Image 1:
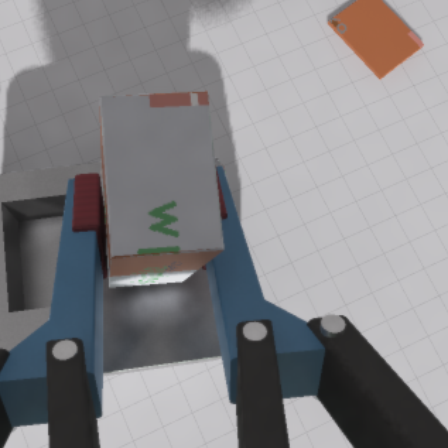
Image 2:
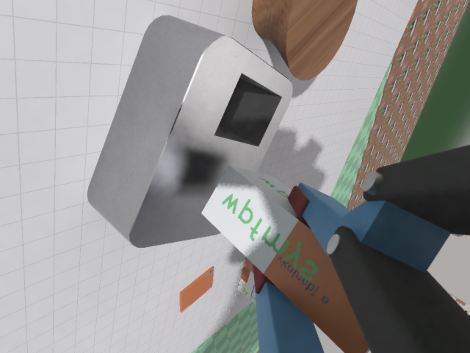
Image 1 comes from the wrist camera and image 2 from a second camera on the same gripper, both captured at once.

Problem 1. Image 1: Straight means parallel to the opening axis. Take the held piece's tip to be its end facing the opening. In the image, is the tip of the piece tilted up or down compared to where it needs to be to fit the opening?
up
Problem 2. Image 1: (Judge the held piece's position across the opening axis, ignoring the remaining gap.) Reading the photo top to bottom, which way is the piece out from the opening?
Toward the top
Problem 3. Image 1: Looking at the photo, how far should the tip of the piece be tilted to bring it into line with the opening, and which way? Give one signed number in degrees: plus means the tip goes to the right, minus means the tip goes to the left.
5°
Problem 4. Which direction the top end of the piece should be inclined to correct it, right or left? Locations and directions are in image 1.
It should be inclined to the left.
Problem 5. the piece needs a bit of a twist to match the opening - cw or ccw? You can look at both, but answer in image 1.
ccw
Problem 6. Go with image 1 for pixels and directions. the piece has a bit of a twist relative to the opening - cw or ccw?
cw
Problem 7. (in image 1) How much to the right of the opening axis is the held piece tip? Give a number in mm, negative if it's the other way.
+31.3
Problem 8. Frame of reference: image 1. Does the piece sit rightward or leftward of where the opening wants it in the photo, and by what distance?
Rightward, 31.3 mm
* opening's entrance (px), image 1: [44, 251]
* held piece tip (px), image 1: [141, 231]
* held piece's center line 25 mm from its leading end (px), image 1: [146, 215]
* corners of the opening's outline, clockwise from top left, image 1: [1, 202], [78, 192], [89, 301], [8, 312]
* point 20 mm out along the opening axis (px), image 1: [32, 237]
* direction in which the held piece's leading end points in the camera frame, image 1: [-0.12, 0.19, 0.97]
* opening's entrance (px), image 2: [251, 114]
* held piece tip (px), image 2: [238, 192]
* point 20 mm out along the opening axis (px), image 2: [290, 133]
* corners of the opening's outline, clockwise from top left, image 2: [241, 72], [282, 96], [258, 146], [214, 135]
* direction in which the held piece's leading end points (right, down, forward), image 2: [-0.66, -0.53, 0.54]
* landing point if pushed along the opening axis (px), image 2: [220, 180]
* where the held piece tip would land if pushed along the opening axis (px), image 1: [142, 238]
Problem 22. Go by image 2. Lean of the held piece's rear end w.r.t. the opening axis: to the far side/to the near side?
near side
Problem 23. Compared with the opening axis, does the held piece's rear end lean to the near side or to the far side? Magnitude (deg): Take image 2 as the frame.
4 deg to the near side
